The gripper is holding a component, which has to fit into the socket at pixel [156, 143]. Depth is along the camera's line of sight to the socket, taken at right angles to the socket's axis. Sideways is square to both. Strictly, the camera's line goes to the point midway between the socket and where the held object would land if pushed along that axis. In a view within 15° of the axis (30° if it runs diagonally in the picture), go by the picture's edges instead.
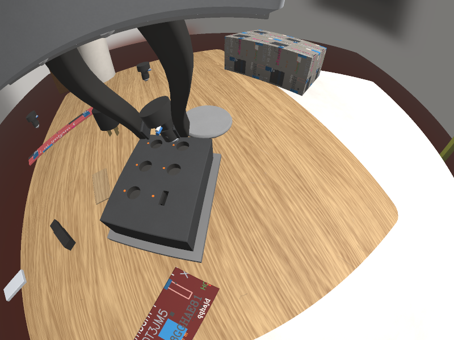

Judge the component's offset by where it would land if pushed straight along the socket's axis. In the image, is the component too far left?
No

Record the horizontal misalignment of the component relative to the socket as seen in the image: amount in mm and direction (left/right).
18 mm right

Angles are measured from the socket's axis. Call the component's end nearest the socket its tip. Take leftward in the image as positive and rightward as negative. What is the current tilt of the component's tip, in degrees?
-15°

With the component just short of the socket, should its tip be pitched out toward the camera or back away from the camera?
Back away from the camera

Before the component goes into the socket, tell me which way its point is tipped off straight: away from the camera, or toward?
Toward

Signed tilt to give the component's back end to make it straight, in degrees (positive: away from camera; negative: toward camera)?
-8°

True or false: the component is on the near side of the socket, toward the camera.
True

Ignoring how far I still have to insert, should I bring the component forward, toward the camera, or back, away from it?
I should bring it back.
